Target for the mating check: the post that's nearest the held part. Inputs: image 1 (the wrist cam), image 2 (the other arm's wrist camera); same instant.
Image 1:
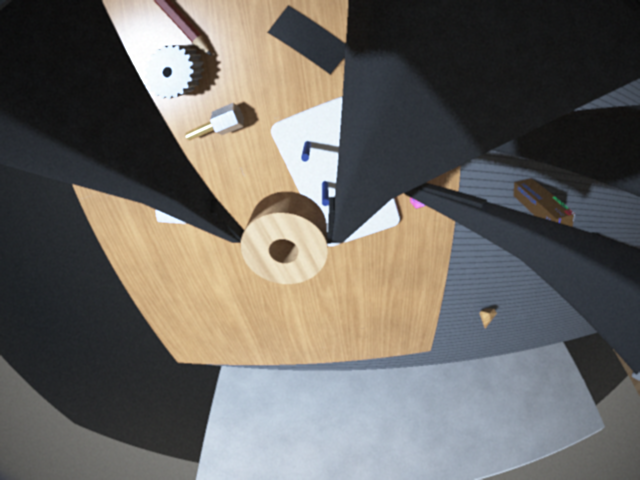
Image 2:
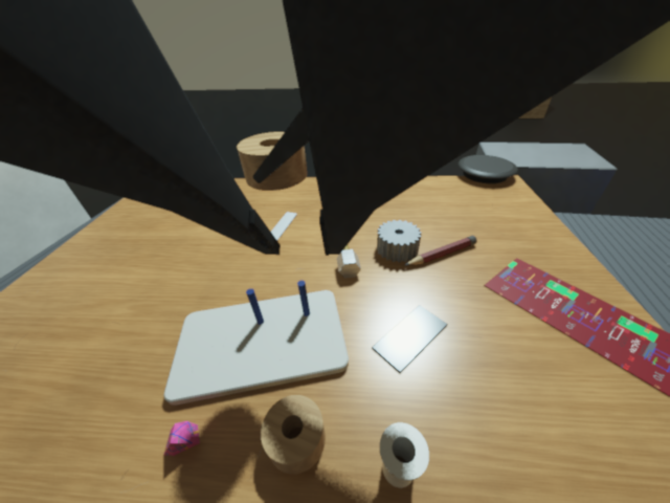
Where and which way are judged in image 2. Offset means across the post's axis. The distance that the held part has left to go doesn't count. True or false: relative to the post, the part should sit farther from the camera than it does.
False
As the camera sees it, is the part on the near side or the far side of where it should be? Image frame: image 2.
the far side
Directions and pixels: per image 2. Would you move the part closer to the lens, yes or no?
Yes
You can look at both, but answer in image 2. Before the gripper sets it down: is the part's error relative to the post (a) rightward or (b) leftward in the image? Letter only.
b
